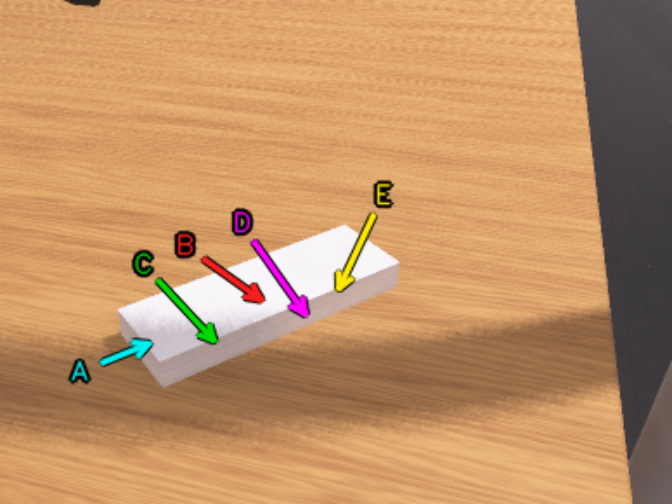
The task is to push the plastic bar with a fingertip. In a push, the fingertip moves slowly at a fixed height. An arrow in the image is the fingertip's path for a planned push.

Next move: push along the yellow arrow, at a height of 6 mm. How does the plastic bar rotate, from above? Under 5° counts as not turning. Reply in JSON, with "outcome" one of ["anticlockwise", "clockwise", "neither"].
{"outcome": "clockwise"}

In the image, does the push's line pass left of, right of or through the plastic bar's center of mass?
Right of it

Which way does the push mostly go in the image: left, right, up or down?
down

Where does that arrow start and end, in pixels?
From (373, 215) to (339, 288)
